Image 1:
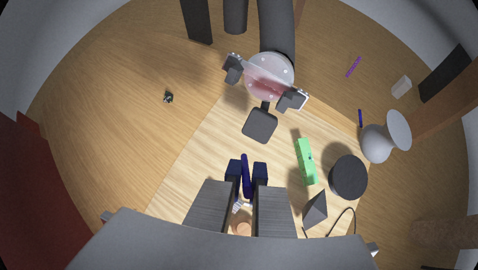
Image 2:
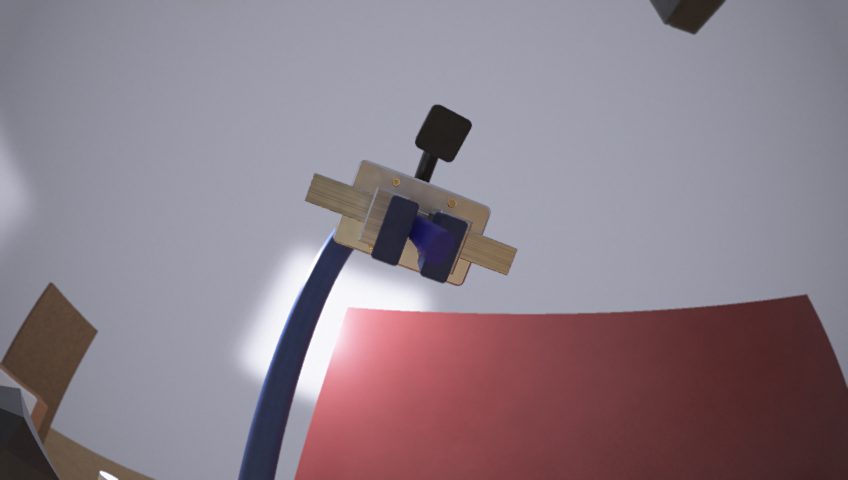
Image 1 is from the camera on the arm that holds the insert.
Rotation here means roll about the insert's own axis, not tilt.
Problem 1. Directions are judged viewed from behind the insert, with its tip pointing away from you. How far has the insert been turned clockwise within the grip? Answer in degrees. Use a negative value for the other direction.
-15.2
